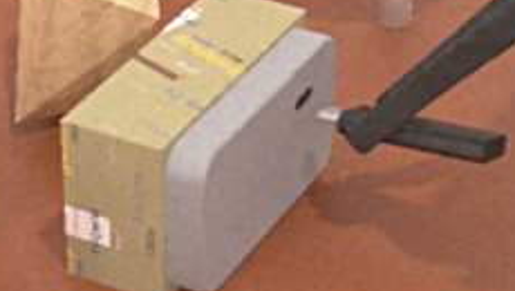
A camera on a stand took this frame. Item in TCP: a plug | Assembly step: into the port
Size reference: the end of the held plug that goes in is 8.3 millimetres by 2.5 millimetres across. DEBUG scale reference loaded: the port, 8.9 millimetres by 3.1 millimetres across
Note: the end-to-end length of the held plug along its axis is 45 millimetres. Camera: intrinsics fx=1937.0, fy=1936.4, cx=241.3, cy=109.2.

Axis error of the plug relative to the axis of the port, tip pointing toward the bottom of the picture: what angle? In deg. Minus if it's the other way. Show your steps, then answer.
Tip at [324, 113]
30 mm back along its center line: [436, 137]
If it were straight, that would be at [438, 145]
The difference has a component of 7.9 px toward the top of the picture
At about 4.24 px/mm, that's 7.9 / 4.24 = 1.9 mm
Its rear end leans asin(1.9 / 30) = 4° that way, so its tip points toward the bottom of the picture
So: 4
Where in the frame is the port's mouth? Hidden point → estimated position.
[303, 98]
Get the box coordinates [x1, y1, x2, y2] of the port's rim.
[295, 87, 311, 110]
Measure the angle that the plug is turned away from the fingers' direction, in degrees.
45 degrees
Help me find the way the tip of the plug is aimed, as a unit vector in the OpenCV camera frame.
[-0.86, -0.18, 0.48]
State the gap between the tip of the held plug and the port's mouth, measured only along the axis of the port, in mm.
5.7 mm
